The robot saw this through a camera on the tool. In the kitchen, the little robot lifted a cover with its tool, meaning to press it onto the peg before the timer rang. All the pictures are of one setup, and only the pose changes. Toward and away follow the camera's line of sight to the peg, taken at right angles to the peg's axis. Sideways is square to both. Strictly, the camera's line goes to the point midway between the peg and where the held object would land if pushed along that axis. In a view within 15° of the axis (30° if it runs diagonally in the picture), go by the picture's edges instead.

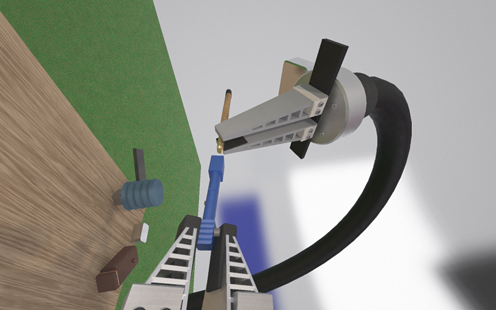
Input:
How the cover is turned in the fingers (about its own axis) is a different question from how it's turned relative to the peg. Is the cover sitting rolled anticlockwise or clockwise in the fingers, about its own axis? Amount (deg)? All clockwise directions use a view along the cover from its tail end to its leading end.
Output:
27° anticlockwise
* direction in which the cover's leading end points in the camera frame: [0.00, -0.72, 0.69]
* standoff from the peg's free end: 11 mm

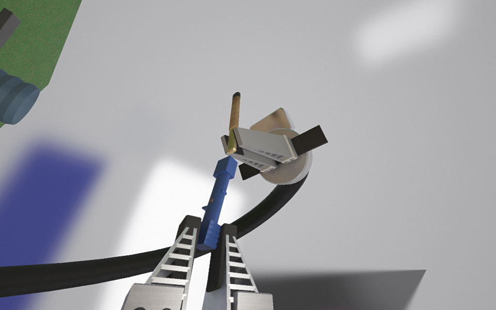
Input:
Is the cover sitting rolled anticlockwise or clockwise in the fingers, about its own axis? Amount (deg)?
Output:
23° clockwise
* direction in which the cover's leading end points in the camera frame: [0.15, -0.72, 0.68]
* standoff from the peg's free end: 14 mm

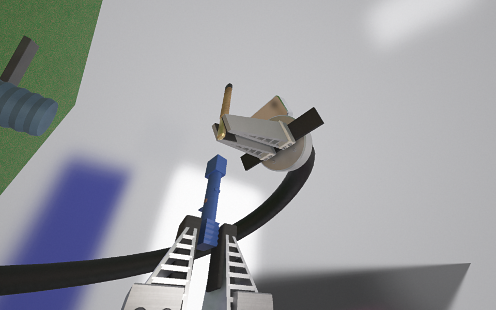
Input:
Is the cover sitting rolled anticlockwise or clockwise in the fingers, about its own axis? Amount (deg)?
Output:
16° clockwise
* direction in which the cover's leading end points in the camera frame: [0.00, -0.72, 0.69]
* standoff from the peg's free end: 27 mm

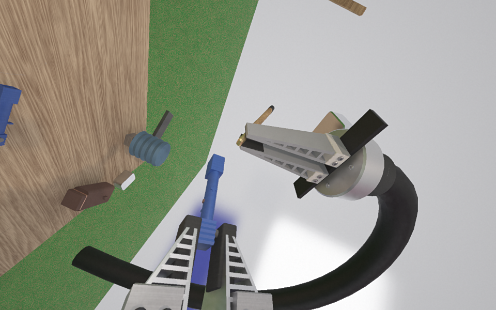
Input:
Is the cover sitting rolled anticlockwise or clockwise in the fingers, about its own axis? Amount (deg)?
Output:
0°
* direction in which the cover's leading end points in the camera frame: [0.00, -0.72, 0.69]
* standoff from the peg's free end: 31 mm

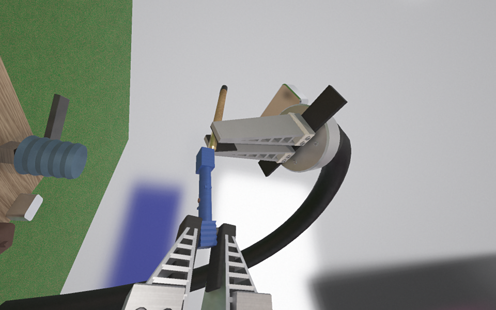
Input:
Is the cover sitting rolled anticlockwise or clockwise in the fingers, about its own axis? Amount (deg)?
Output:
1° clockwise
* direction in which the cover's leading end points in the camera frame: [-0.13, -0.84, 0.53]
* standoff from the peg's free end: 2 mm

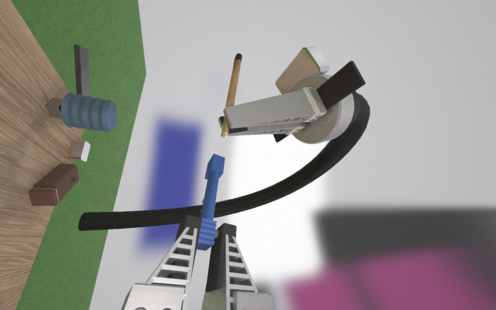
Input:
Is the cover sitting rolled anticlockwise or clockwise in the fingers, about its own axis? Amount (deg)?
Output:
0°
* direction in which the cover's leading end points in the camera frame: [0.00, -0.72, 0.69]
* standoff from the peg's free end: 24 mm

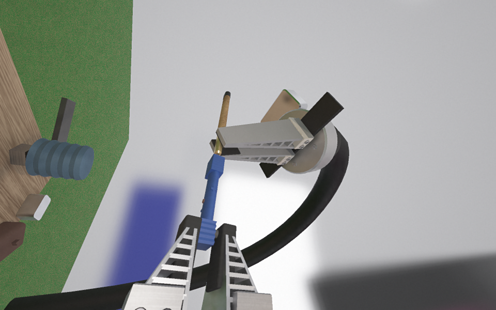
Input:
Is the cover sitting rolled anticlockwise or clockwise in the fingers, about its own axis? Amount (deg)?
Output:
0°
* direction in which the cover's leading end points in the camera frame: [0.00, -0.72, 0.69]
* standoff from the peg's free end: 5 mm
